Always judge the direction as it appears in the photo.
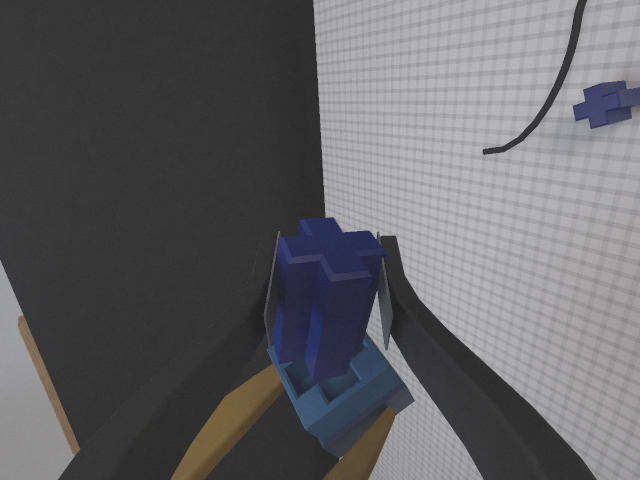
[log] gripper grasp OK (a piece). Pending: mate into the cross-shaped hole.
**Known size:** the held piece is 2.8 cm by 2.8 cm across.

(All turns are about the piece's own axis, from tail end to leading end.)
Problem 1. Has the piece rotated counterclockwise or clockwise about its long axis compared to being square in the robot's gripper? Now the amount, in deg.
Counterclockwise, 19.3 degrees
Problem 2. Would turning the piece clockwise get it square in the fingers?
Yes
